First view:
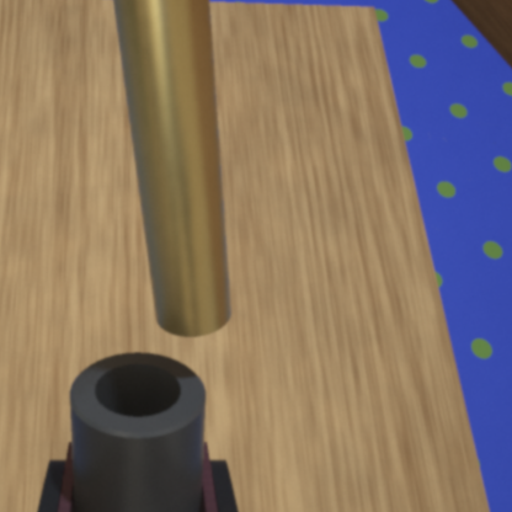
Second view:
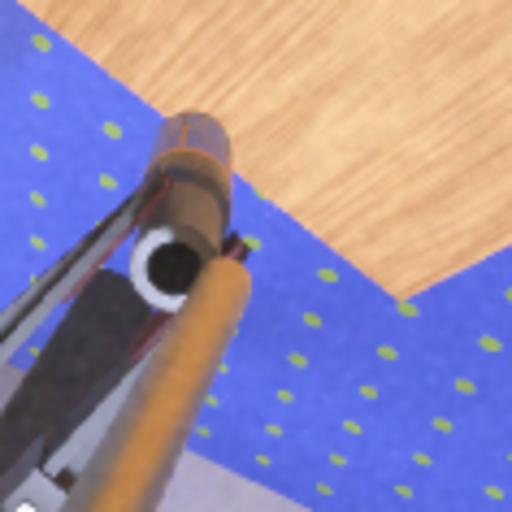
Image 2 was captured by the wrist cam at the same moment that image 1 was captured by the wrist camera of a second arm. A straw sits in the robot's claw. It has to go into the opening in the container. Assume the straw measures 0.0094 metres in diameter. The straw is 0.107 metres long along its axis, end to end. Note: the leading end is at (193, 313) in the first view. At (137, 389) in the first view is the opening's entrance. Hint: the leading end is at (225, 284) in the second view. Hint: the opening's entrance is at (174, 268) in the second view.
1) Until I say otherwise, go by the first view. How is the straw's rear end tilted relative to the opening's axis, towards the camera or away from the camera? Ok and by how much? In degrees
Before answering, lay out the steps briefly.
If it were straight, the straw would be seen about 59° from end-on
It's seen about 53° from end-on
Its rear end leans 59 - 53 = 6° towards the camera, so its leading end points away from the camera
=> Towards, 6°
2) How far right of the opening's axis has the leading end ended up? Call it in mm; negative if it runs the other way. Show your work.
Leading end at (193, 313), opening at (137, 389)
Gap along the axis ≈ 7.1 mm
Pushed straight in, it lands at (191, 361)
Its miss has a component of 53.1 px right
Scale that way ≈ 8.07 px/mm
Offset = 53.1 / 8.07 = 6.6 mm
=> 6.6
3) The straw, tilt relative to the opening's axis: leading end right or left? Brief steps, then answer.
Leading end at (193, 313)
30 mm back along its center line: (169, 79)
If it were straight, that would be at (201, 70)
The difference has a component of 32.7 px left
At about 9.5 px/mm, that's 32.7 / 9.5 = 3.4 mm
Its rear end leans asin(3.4 / 30) = 7° that way, so its leading end points right
=> Right
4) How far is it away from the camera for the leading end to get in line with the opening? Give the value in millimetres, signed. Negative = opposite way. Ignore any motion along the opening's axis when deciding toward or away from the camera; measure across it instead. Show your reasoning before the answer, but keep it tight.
The first view: leading end at (193, 313), opening at (137, 389)
The second view: leading end at (225, 284), opening at (174, 268)
Let g be the gap along the axis, d the offset away from the first view's camera, and s the offset to the right in the first view
s ≈ 6.6 mm
In the first view it looks 9.1 mm out along the axis: 0.8 g + 0.6 d - 0.03 s = 9.1
In the second view it looks 1.3 mm out along the axis: 0.31 g - 0.76 d + 0.57 s = 1.3
Solving: g = 7.0 mm, d = 6.1 mm
=> -6.1
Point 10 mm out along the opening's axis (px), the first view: (137, 317)
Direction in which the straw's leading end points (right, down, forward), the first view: [0.12, 0.87, 0.48]
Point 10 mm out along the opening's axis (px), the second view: (171, 287)
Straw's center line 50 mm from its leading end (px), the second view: (164, 402)
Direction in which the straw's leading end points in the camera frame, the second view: [0.28, -0.21, 0.94]
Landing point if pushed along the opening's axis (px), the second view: (225, 271)
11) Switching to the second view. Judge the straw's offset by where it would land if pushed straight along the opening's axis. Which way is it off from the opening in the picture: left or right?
Right
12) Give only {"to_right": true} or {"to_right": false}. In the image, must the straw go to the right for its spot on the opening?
{"to_right": false}
